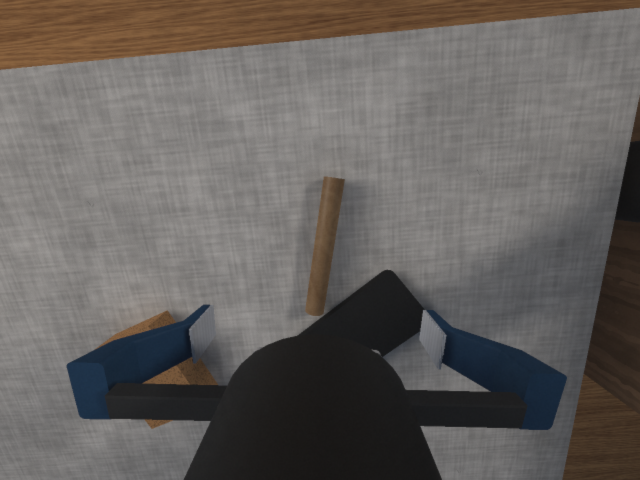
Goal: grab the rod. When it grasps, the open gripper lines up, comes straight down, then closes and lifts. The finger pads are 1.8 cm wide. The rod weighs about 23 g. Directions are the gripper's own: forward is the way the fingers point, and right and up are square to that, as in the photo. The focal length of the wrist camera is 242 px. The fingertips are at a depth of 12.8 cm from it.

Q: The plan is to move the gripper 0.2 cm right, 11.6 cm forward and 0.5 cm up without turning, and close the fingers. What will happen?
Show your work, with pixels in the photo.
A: Open fingertips: [267, 250] and [377, 253]
Their height above the table: 0.3 cm
Way in: clear.
The fingers overlap it by 1.6 cm from their tips.
Width at the pads: 2.0 cm
Once gripped, the pads press on it head-on.
Weight: about 23 g
Center of mass: [323, 248], 0.5 cm horizontally from the middle of where it's gripped
The pads can hold that.
Answer: It's held firmly, and lifts cleanly.
